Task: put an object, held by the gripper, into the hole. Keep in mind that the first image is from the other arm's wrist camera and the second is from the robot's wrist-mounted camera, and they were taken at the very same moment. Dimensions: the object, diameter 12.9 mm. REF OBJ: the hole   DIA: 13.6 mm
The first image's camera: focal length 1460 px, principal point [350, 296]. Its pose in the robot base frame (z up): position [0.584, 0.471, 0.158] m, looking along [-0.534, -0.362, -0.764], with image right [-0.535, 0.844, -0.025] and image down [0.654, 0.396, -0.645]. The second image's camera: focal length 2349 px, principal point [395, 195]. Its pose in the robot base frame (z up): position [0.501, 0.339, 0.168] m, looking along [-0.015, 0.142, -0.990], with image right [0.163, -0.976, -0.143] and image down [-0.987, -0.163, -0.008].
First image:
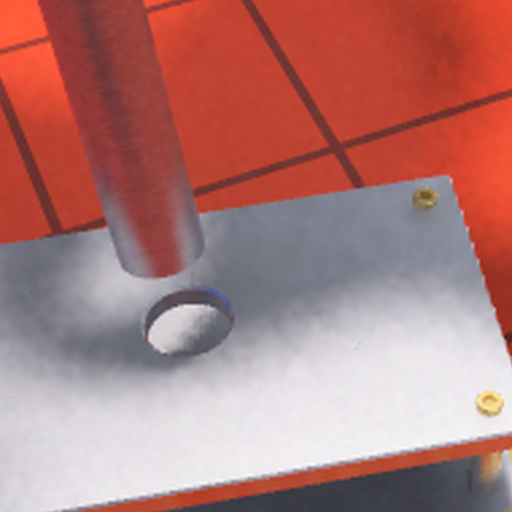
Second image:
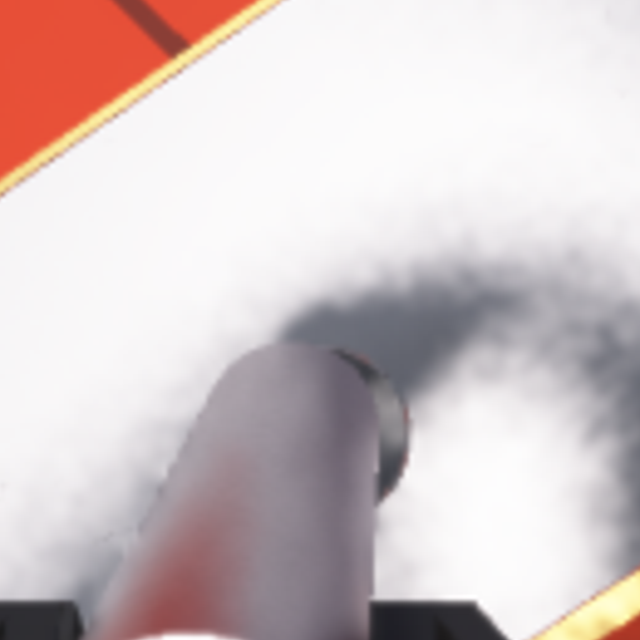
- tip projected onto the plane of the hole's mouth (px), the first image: [176, 328]
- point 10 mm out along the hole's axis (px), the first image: [180, 278]
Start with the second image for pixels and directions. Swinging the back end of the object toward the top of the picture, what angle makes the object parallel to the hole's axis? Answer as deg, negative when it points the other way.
4
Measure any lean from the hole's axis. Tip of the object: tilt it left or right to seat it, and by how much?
Right by 8°
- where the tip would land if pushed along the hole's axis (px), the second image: [333, 409]
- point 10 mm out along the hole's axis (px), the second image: [299, 446]
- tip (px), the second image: [290, 429]
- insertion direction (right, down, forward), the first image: [0.03, 0.64, 0.76]
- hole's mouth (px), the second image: [322, 434]
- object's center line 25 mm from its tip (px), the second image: [272, 496]
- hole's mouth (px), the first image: [187, 320]
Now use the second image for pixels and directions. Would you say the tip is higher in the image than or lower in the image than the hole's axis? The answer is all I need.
higher
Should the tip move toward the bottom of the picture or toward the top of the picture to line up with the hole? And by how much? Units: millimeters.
2.1 mm down
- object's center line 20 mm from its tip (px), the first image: [130, 139]
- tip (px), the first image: [161, 249]
